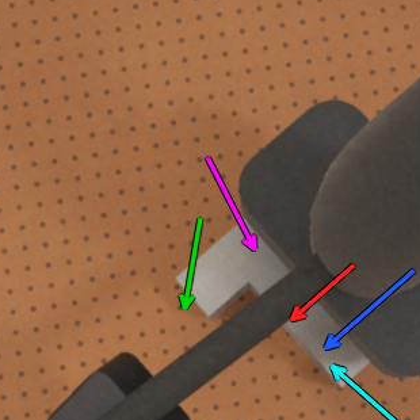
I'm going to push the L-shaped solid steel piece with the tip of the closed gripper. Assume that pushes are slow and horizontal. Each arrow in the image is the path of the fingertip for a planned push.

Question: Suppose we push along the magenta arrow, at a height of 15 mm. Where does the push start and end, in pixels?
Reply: From (208, 158) to (254, 248)

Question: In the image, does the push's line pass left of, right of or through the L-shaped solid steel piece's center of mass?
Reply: Through it

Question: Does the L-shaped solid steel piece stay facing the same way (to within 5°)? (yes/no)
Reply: yes
